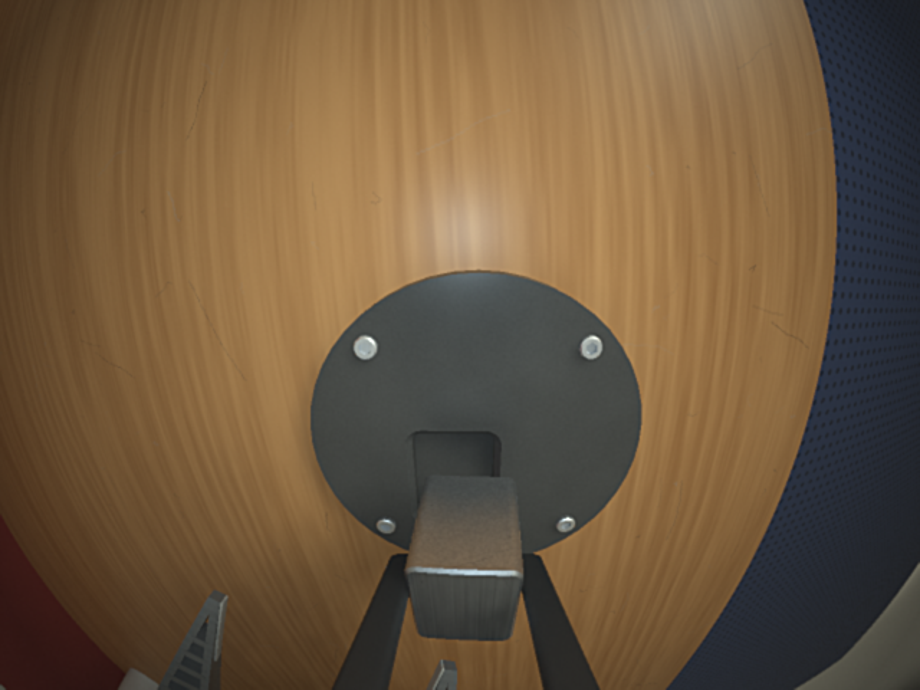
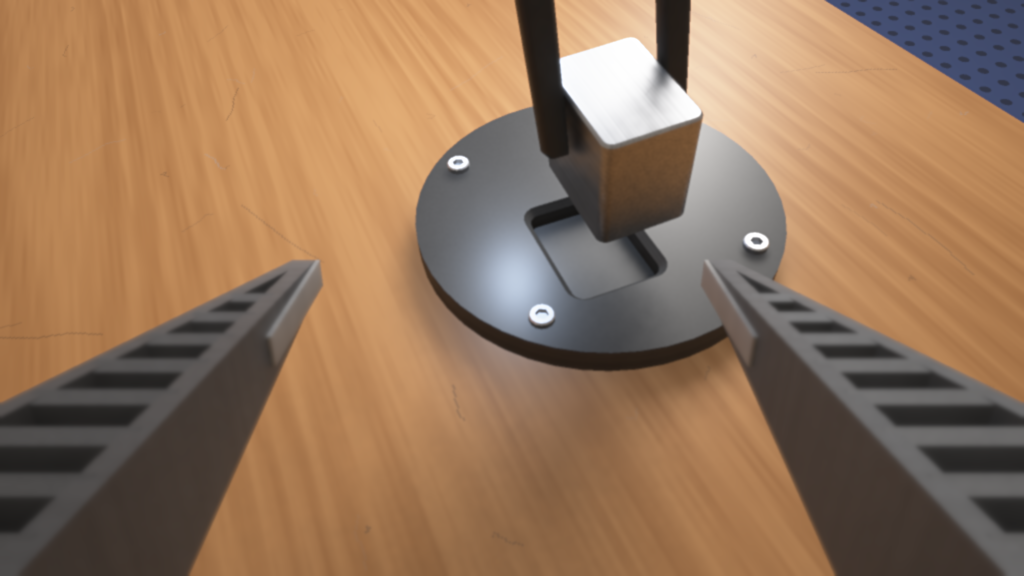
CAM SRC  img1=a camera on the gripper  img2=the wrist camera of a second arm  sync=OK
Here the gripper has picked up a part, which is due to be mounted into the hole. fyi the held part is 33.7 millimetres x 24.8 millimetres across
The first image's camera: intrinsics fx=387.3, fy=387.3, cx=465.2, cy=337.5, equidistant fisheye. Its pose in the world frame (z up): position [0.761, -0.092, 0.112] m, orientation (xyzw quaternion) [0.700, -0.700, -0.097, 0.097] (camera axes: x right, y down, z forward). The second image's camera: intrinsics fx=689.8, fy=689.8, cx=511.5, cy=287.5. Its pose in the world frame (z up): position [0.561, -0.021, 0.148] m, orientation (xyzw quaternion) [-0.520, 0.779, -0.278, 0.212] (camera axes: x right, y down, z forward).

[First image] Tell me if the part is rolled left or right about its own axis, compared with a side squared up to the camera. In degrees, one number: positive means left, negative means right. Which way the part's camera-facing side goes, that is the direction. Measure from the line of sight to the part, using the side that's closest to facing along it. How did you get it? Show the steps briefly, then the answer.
Across its leading end, its midline runs from (429,516) to (509,518)
Square to the camera, that would run from (429,515) to (509,519)
So it's rolled about 2° left
Answer: +2

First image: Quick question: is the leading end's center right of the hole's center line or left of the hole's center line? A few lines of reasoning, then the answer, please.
Leading end at (469,518), hole at (453,481)
Gap along the axis ≈ 17.6 mm
Pushed straight in, it lands at (469,482)
Its miss has a component of 15.4 px right
Scale that way ≈ 3.05 px/mm
Offset = 15.4 / 3.05 = 5.0 mm
Answer: Right

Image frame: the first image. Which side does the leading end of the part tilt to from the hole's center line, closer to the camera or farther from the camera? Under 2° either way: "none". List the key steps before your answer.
Leading end at (469,518)
30 mm back along its center line: (464,604)
If it were straight, that would be at (470,599)
The difference has a component of 4.6 px farther from the camera
At about 2.3 px/mm, that's 4.6 / 2.3 = 2.0 mm
Its back end leans asin(2.0 / 30) = 4° that way, so its leading end points closer to the camera
Answer: Closer

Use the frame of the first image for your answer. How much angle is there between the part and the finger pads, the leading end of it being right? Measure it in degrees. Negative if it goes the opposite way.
+3

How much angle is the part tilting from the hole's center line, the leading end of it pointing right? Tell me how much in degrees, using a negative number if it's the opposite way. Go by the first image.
+3

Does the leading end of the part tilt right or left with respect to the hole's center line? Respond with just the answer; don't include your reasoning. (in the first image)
Right
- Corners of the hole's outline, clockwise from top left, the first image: (410,436), (495,436), (491,520), (417,519)
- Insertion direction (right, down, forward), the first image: [0.00, -0.27, 0.96]
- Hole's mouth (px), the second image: (593,239)
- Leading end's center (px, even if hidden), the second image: (613,188)
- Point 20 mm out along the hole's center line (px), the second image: (596,185)
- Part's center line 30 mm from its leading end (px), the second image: (621,95)
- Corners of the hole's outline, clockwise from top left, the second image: (526,214), (606,189), (664,267), (577,297)
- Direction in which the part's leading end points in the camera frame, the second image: [0.06, 0.59, 0.80]
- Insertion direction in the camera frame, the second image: [0.04, 0.65, 0.76]
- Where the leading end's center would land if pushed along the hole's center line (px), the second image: (609,235)
